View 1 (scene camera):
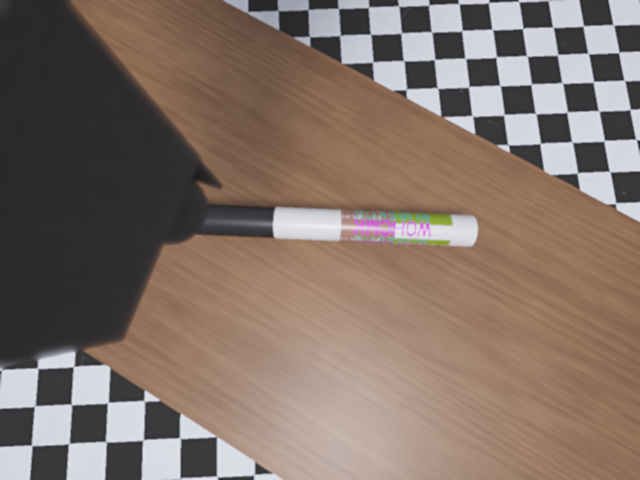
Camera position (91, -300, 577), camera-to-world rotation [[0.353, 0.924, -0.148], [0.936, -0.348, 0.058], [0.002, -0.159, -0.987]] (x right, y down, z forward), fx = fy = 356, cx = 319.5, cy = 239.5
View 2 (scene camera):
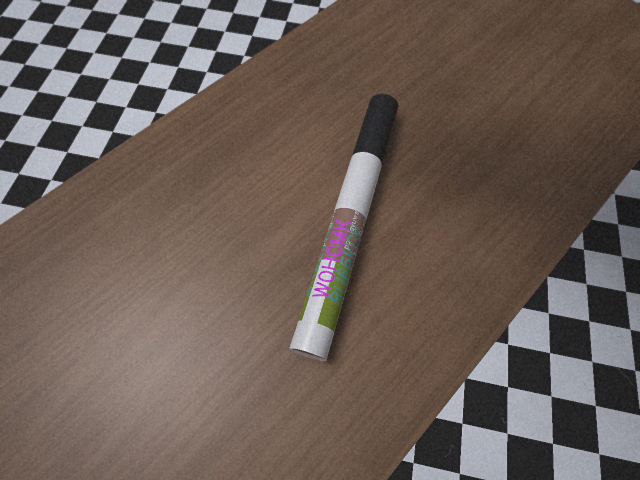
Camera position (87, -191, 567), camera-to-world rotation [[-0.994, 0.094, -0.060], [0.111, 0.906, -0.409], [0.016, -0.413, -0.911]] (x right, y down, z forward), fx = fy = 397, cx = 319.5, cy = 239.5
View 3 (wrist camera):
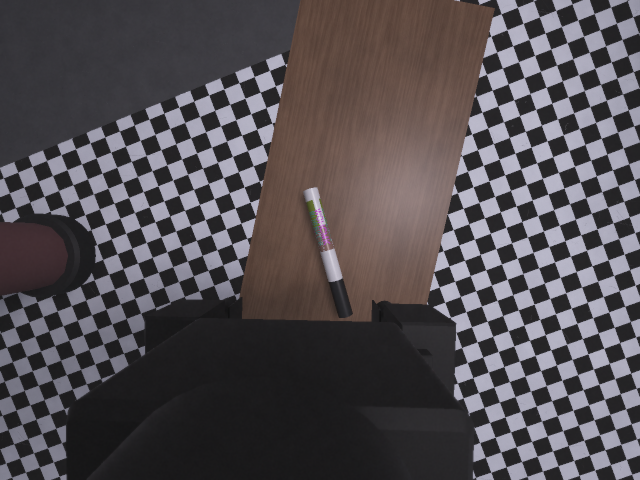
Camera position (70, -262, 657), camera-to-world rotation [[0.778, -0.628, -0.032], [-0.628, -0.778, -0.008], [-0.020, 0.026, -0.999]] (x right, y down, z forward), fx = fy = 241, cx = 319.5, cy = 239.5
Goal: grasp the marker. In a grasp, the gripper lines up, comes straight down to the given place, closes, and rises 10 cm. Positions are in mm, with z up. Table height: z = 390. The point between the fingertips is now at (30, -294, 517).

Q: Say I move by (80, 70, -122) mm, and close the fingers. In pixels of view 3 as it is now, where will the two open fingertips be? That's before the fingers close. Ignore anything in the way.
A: (296, 182) and (366, 183)

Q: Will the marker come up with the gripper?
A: Yes
